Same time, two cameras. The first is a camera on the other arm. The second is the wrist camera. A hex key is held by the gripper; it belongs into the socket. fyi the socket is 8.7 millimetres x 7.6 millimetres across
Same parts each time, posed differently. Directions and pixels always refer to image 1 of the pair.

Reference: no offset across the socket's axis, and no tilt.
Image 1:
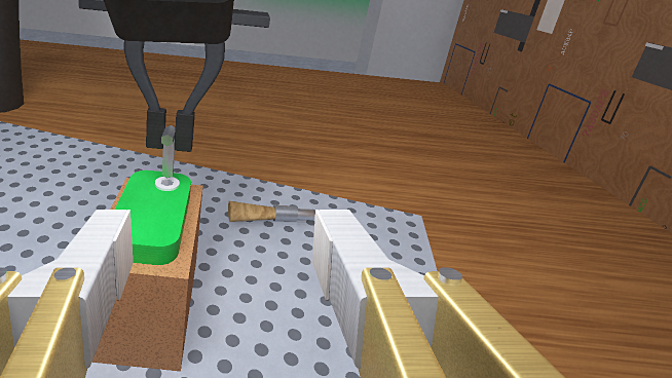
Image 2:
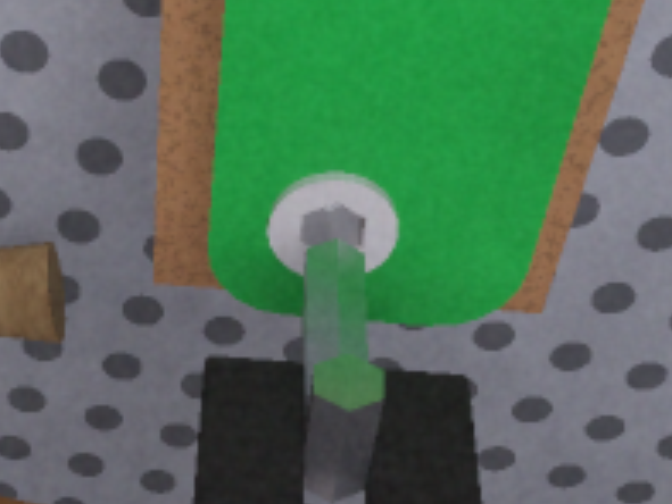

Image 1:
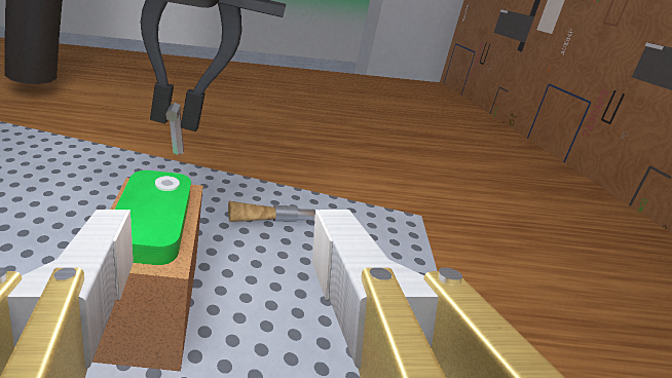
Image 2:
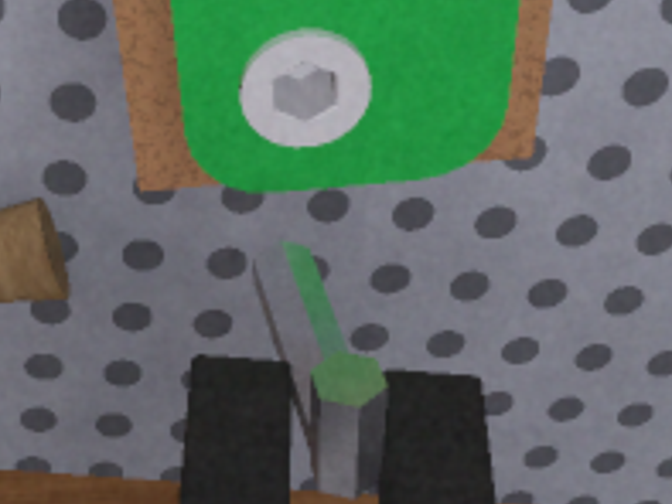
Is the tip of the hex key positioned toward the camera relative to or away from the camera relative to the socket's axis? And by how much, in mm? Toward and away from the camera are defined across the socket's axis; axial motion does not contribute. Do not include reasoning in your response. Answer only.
Away, 11.7 mm
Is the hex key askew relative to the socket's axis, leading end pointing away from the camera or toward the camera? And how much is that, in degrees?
Toward, 1°

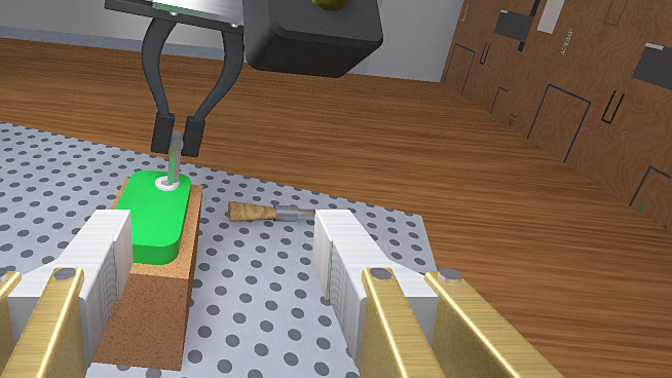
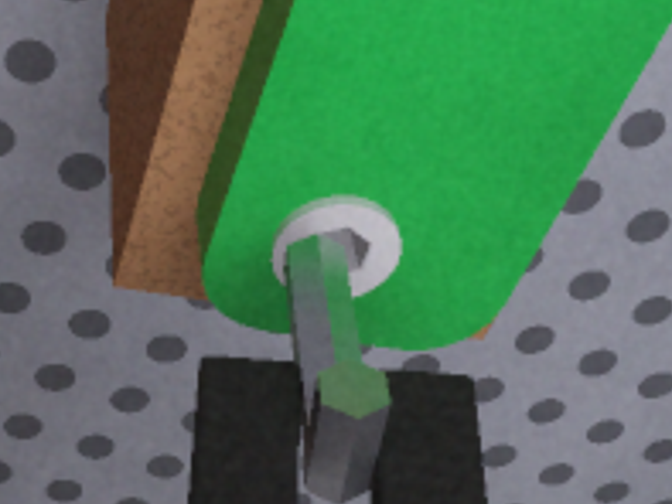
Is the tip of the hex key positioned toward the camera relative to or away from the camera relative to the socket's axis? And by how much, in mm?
Toward, 2.2 mm
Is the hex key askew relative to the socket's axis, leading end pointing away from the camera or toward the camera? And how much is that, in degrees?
Toward, 2°

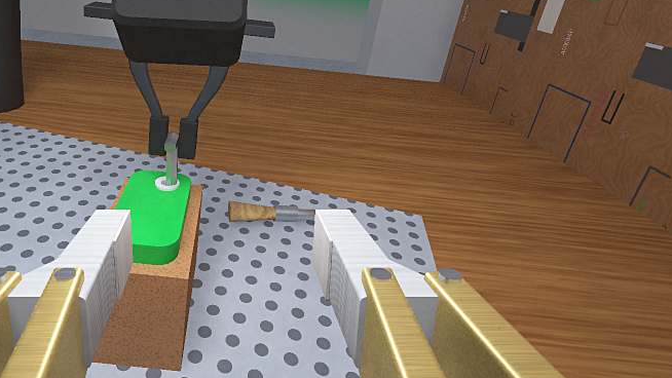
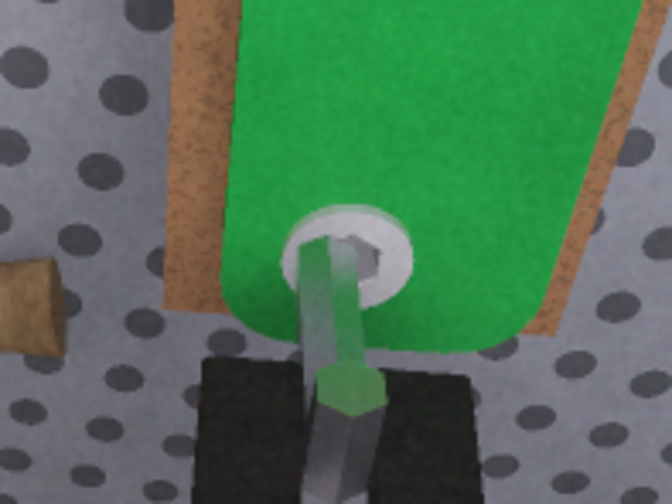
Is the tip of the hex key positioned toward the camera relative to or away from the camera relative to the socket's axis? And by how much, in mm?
Toward, 2.3 mm
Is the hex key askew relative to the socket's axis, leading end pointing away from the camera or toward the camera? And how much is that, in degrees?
Toward, 2°

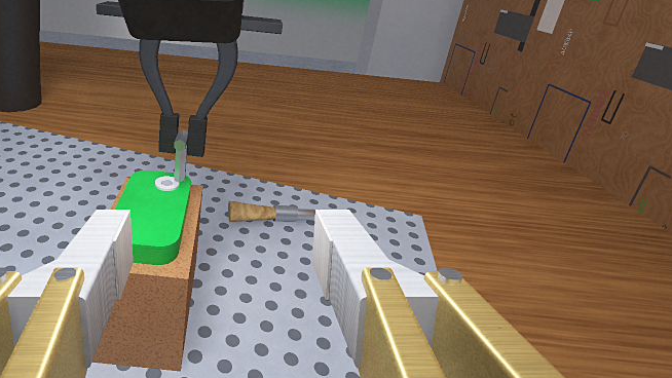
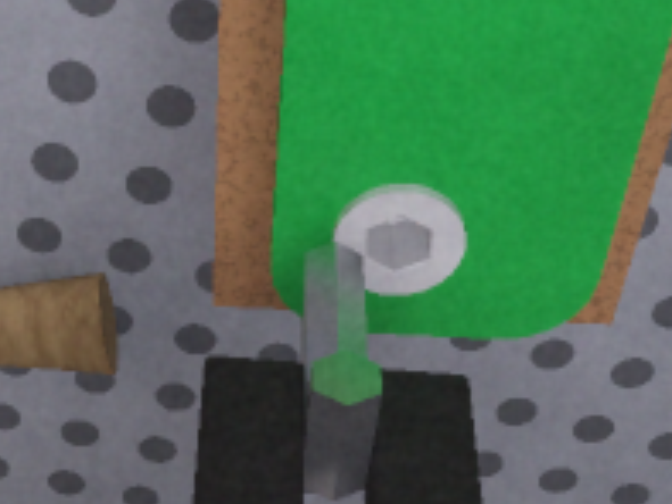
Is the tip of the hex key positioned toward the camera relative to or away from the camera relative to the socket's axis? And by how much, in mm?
Away, 0.8 mm
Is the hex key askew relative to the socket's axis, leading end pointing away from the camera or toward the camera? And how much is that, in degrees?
0°

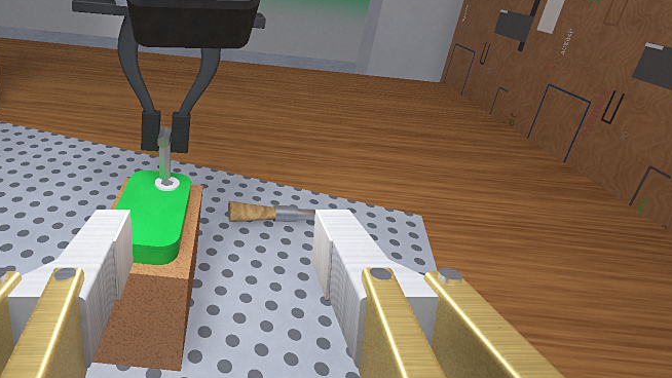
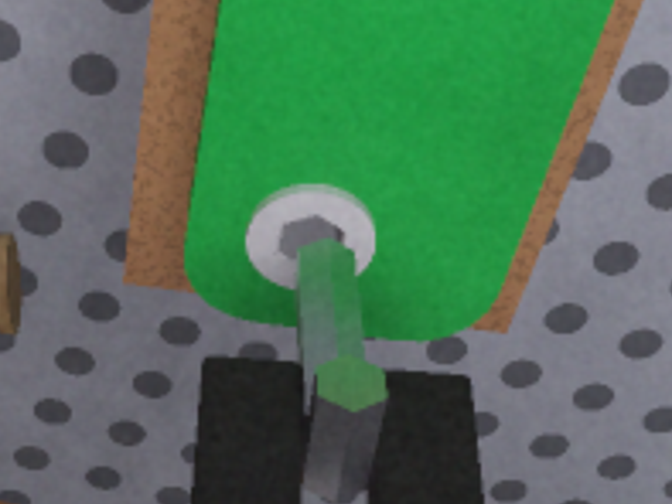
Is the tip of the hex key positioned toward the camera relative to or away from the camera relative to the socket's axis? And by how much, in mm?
Toward, 1.2 mm
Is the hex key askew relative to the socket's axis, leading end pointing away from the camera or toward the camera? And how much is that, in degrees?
0°
